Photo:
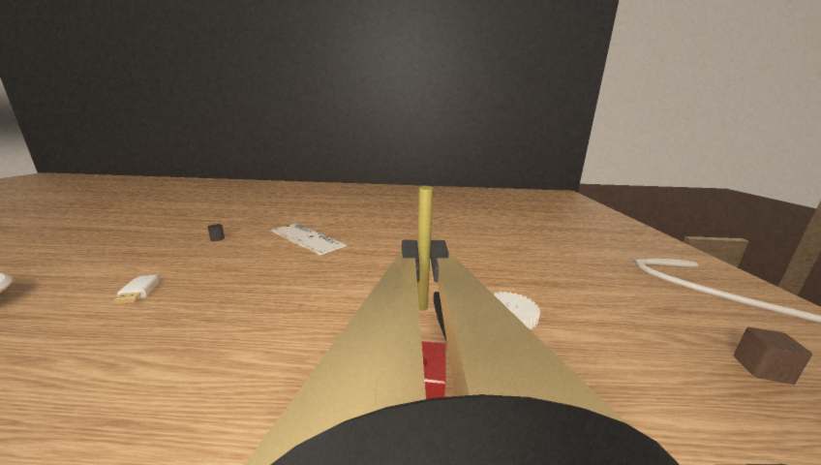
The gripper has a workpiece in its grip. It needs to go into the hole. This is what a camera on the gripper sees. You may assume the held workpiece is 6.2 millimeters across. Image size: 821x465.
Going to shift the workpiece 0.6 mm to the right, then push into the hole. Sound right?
Not yet. Swing the workpiece's back end 4 degrees away from the viewer, pivoting on its leading end. Then make that move, and guide it straight in.
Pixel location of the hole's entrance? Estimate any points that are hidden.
(420, 361)
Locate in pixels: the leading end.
(422, 307)
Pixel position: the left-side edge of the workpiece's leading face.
(416, 306)
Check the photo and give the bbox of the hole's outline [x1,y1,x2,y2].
[414, 356, 427, 367]
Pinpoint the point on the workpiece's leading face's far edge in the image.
(422, 303)
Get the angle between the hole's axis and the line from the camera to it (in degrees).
47
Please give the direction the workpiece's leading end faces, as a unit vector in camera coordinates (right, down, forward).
[-0.02, 0.92, 0.39]
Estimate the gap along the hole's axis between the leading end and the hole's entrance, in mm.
35.8
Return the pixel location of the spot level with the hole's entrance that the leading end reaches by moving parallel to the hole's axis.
(419, 361)
